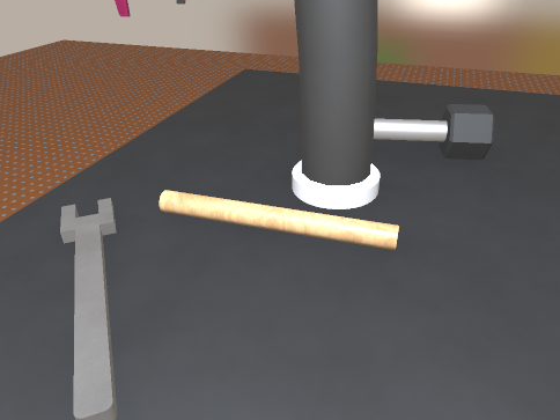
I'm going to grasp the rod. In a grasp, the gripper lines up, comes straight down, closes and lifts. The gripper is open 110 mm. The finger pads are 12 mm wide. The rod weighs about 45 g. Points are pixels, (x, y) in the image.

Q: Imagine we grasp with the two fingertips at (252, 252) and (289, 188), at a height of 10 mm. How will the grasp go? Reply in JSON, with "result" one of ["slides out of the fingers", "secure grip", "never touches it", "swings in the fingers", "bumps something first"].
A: {"result": "secure grip"}
